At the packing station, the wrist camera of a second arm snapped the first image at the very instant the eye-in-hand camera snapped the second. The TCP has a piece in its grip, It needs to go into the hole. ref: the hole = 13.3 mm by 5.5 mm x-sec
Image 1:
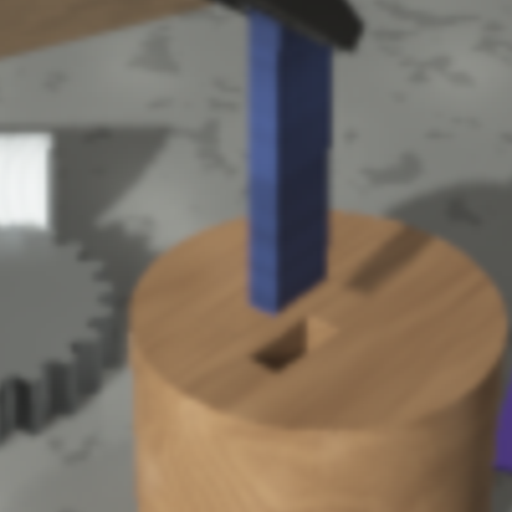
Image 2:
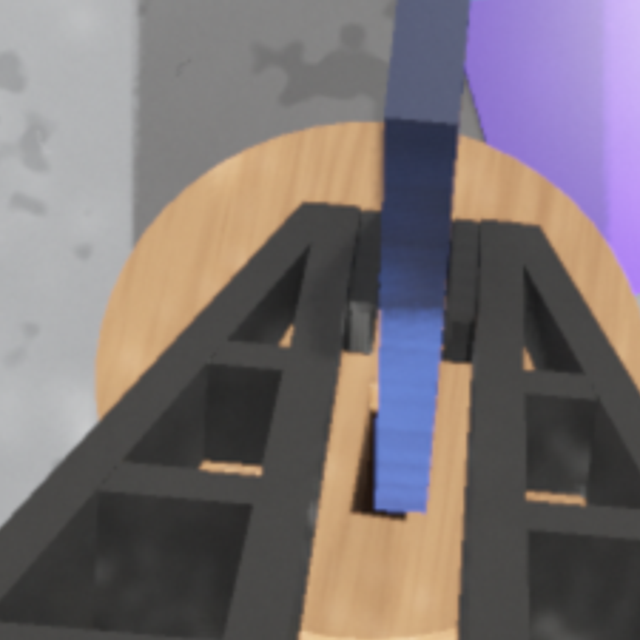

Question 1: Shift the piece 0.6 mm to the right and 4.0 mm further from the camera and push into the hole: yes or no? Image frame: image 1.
No. Roll the piece 3° clockwise, as seen from its back end. Then make that move, and slide it straight in.
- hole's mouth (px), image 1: (292, 343)
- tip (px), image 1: (288, 291)
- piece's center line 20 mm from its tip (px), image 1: (290, 167)
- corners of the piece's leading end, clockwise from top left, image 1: (248, 304), (301, 266), (328, 277), (275, 316)
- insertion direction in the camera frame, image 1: [0.01, 0.88, 0.48]
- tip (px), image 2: (407, 448)
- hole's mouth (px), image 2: (388, 452)
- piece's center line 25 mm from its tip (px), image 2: (413, 343)
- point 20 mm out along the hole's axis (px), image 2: (393, 380)
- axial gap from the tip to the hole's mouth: 12.0 mm
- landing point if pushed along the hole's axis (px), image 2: (403, 488)
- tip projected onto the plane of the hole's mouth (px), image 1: (287, 360)
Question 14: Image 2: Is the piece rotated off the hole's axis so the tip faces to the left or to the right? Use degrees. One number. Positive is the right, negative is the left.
1
